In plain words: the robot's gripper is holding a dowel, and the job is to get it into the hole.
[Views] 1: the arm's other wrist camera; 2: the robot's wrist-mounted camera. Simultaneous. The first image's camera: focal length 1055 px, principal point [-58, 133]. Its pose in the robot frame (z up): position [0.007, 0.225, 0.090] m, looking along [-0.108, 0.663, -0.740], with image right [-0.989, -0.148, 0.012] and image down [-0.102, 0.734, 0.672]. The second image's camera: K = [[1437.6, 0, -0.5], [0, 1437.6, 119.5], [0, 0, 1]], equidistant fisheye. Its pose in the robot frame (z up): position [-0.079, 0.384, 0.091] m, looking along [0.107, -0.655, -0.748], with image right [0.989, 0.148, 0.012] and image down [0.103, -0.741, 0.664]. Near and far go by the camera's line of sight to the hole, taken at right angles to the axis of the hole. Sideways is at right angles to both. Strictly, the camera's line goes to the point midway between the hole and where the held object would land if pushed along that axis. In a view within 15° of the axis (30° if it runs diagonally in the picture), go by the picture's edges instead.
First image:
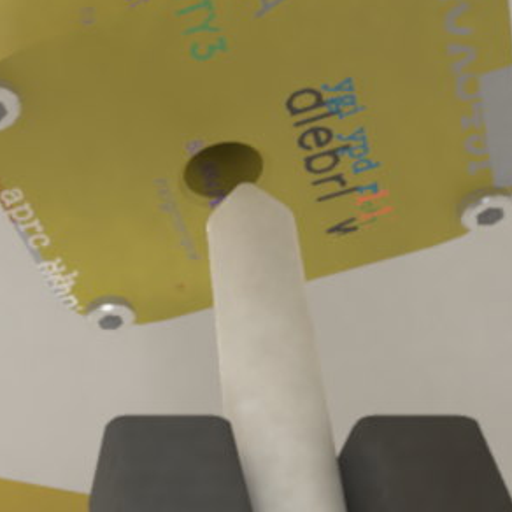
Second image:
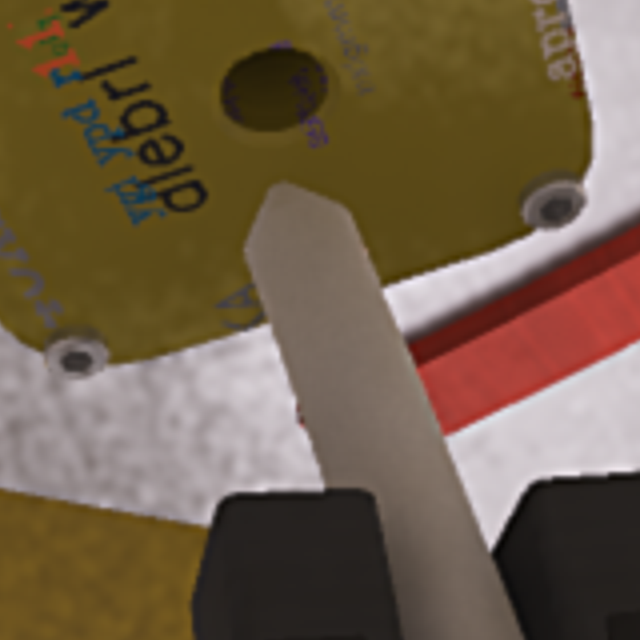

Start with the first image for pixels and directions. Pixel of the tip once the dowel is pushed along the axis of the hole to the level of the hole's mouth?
[232, 148]
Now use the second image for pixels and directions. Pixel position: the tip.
[280, 192]
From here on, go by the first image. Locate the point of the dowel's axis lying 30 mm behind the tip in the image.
[276, 416]
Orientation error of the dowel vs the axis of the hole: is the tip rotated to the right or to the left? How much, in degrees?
Right, 7 degrees
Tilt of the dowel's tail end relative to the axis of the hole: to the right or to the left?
Left
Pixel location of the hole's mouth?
[225, 175]
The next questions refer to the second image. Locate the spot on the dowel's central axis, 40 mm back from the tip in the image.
[435, 600]
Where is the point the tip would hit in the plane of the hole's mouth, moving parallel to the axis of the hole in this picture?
[268, 136]
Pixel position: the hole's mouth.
[276, 97]
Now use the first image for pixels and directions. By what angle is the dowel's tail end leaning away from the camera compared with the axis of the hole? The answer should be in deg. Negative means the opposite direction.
-3
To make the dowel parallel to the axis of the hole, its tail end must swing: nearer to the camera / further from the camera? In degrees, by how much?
Further, 3 degrees
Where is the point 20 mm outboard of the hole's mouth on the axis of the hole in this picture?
[263, 305]
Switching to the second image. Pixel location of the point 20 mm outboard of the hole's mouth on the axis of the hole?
[315, 269]
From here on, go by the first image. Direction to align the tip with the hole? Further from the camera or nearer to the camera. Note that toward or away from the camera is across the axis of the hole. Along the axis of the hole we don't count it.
Further
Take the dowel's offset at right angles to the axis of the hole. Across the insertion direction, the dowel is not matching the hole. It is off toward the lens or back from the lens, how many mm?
Toward the lens, 4.2 mm.
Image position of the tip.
[245, 190]
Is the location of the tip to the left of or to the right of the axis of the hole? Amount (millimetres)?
Right, 1.8 mm
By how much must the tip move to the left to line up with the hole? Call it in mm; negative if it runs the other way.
1.8
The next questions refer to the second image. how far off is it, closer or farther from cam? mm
farther, 4.3 mm
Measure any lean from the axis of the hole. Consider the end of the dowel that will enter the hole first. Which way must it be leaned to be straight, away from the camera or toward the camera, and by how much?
Away from the camera, 2°
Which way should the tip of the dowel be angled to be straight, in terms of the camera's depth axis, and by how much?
Away from the camera, 2°
